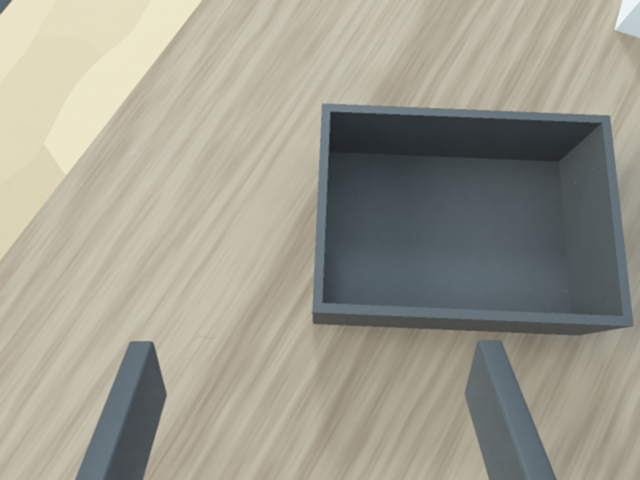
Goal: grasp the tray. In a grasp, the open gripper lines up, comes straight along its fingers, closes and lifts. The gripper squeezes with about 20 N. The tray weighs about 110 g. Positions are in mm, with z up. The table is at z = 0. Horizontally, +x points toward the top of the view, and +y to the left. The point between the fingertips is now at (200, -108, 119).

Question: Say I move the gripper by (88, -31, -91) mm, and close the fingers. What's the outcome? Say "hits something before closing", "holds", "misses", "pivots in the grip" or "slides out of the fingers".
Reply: holds

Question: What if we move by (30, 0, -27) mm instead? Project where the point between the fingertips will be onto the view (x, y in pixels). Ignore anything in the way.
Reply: (316, 279)

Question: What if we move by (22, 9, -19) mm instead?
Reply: (288, 298)

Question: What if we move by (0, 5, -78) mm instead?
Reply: (303, 371)

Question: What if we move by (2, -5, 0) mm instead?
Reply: (335, 358)

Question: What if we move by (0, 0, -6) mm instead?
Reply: (315, 367)

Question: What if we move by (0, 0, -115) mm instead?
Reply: (316, 372)
